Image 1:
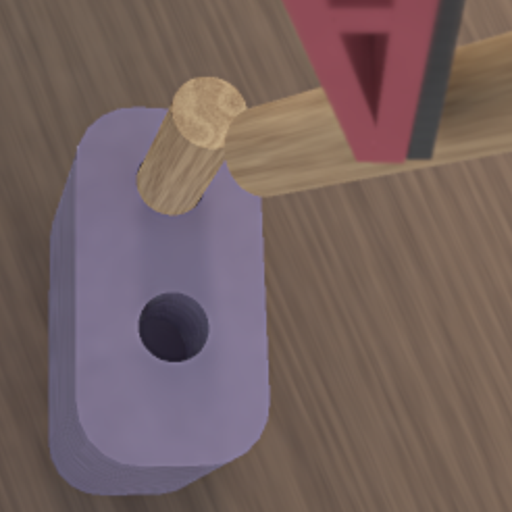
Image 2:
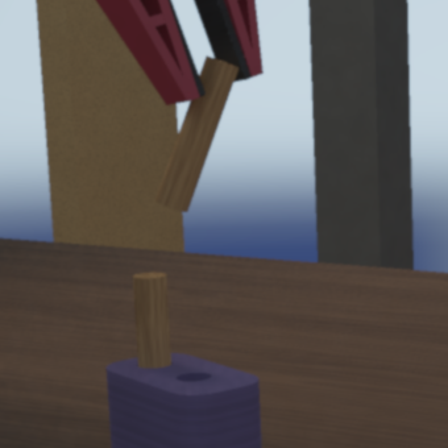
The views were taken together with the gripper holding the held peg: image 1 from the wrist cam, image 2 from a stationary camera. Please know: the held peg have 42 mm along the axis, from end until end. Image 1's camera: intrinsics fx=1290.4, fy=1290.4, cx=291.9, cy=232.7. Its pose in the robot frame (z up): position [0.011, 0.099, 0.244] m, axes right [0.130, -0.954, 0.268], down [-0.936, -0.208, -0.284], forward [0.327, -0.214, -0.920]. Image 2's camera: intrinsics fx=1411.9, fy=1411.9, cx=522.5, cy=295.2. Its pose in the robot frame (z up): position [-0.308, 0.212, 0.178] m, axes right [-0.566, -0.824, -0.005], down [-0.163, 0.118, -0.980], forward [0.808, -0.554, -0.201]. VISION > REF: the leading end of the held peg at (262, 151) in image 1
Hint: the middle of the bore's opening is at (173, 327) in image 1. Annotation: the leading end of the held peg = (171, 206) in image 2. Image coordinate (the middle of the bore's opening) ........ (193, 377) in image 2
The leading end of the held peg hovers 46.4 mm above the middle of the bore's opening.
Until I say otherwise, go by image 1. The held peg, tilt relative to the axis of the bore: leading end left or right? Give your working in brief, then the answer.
Leading end at (262, 151)
30 mm back along its center line: (464, 103)
If it were straight, that would be at (355, 23)
The difference has a component of 117.5 px right
At about 11.66 px/mm, that's 117.5 / 11.66 = 10.1 mm
Its top leans asin(10.1 / 30) = 20° that way, so its leading end points left
=> left
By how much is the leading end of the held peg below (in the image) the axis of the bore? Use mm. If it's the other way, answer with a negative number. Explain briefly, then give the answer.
Leading end at (262, 151), bore at (173, 327)
Gap along the axis ≈ 46.4 mm
Pushed straight in, it lands at (177, 270)
Its miss has a component of 57.1 px up in the image
Scale that way ≈ 7.27 px/mm
Offset = 57.1 / 7.27 = 7.9 mm
=> -7.9
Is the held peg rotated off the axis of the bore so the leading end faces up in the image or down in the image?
up
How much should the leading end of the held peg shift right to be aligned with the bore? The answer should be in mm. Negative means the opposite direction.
-0.2
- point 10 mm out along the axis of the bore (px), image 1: (188, 309)
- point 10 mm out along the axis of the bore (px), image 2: (192, 341)
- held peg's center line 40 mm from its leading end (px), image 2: (220, 67)
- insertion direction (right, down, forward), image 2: [0.01, 0.98, 0.20]
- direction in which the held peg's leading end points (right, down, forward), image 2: [-0.35, 0.93, 0.08]
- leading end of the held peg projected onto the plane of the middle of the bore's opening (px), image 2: (180, 371)
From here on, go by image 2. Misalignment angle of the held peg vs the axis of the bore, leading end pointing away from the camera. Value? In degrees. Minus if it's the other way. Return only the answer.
-1
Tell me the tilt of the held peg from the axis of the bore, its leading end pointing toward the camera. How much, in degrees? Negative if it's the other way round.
1
